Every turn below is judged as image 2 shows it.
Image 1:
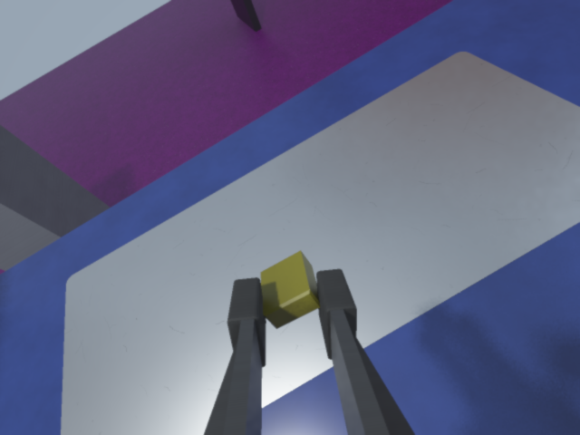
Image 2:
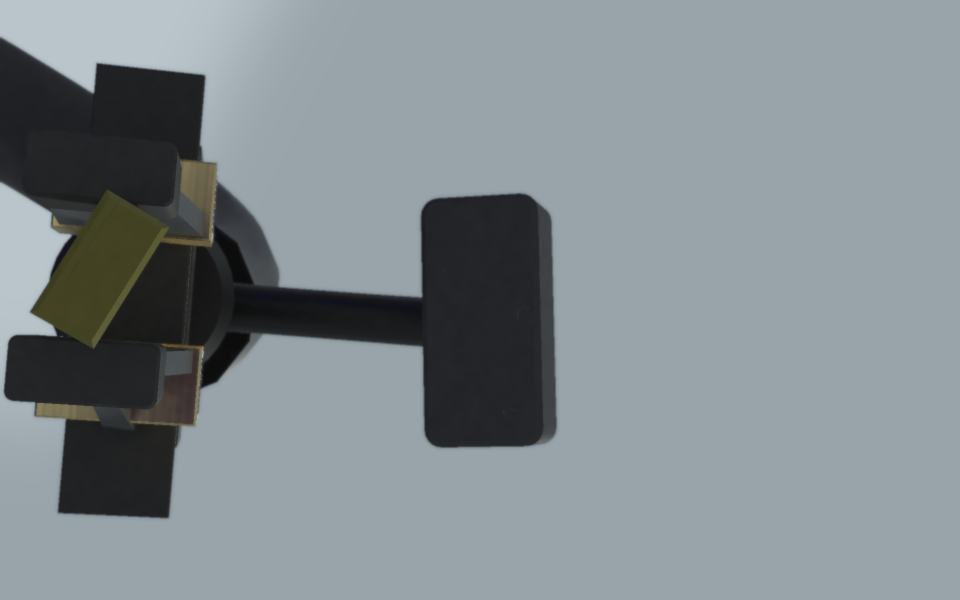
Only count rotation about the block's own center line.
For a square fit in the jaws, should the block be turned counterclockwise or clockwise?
Counterclockwise
